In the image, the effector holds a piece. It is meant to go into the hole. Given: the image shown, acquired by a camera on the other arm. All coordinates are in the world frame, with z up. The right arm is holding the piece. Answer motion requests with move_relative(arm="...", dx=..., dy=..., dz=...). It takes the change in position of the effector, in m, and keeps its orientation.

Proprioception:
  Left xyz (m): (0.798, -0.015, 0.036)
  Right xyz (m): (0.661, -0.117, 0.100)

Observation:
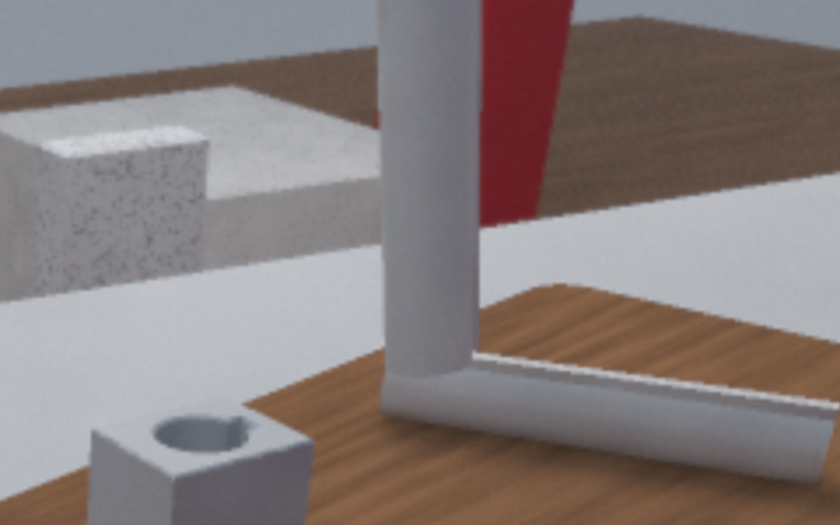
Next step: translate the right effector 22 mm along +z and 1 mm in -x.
move_relative(arm="right", dx=-0.001, dy=0.000, dz=0.022)
